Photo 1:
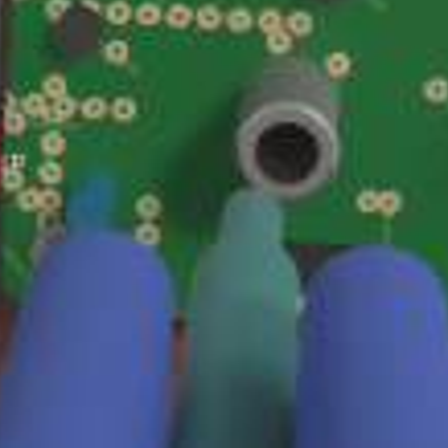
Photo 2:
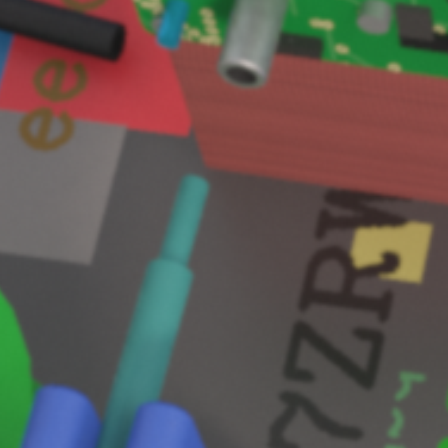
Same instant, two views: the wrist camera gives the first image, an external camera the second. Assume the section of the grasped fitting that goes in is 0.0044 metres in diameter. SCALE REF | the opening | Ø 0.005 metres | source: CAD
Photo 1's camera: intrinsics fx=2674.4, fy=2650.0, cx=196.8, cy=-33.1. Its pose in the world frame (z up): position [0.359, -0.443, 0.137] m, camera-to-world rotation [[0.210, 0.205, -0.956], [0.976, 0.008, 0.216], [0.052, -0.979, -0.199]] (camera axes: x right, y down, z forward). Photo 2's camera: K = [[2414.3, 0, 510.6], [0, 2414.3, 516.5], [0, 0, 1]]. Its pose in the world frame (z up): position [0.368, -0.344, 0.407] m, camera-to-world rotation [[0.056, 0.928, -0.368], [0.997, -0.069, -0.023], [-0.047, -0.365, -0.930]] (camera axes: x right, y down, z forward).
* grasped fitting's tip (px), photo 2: (195, 182)
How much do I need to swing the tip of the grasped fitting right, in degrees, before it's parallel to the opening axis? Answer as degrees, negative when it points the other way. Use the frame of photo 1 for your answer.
-0.5
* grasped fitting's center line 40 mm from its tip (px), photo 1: (234, 418)
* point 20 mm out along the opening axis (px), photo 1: (285, 226)
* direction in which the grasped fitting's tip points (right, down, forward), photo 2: [0.20, -0.92, 0.35]
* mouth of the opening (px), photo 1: (287, 153)
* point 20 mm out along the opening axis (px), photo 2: (211, 186)
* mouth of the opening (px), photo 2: (241, 75)
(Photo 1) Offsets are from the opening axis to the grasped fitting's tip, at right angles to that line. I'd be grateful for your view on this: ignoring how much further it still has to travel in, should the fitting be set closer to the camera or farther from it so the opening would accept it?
farther
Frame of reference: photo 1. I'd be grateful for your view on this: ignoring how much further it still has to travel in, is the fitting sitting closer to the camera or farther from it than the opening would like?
closer
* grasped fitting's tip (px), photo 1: (252, 216)
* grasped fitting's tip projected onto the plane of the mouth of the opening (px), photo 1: (256, 144)
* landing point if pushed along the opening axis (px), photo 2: (225, 71)
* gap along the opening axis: 20.1 mm
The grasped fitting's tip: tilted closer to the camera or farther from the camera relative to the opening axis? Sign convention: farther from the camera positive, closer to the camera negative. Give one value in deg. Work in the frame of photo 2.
-0.2
